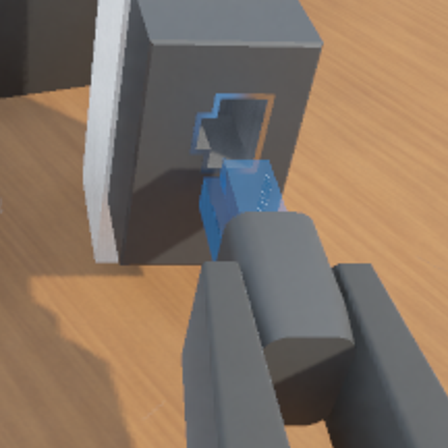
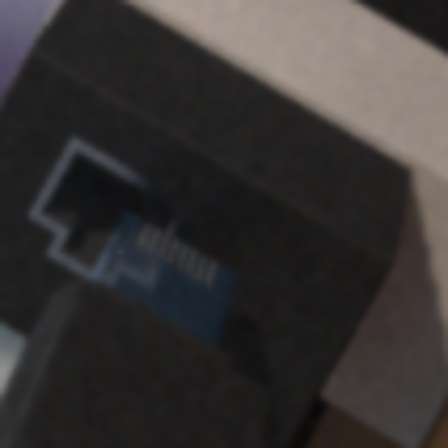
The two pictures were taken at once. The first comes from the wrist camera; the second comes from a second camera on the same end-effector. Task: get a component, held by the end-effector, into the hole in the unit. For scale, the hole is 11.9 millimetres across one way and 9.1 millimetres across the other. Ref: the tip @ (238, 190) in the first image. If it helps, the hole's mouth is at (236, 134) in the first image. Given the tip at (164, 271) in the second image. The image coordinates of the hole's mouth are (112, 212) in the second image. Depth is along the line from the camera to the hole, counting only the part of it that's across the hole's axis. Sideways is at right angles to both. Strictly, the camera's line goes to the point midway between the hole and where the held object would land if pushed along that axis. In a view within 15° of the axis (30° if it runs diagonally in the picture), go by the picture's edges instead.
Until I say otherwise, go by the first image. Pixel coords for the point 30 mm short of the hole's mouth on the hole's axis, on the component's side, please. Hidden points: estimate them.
(289, 269)

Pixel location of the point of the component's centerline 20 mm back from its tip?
(266, 284)

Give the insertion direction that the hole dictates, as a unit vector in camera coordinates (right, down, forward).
[-0.07, -0.66, 0.74]

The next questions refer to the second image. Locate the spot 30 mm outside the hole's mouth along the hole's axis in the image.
(17, 408)

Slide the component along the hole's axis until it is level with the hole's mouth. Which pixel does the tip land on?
(175, 244)

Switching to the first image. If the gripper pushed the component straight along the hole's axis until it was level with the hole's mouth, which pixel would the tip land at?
(231, 172)

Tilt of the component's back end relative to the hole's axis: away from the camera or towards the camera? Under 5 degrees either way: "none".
none

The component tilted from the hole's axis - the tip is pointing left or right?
right

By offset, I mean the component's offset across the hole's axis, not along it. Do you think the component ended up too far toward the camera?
No

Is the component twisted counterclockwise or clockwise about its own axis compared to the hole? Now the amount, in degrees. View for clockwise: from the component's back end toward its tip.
0 degrees

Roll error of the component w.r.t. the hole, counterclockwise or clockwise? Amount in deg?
0 degrees

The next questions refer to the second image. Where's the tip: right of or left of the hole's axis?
right

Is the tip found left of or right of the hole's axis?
right
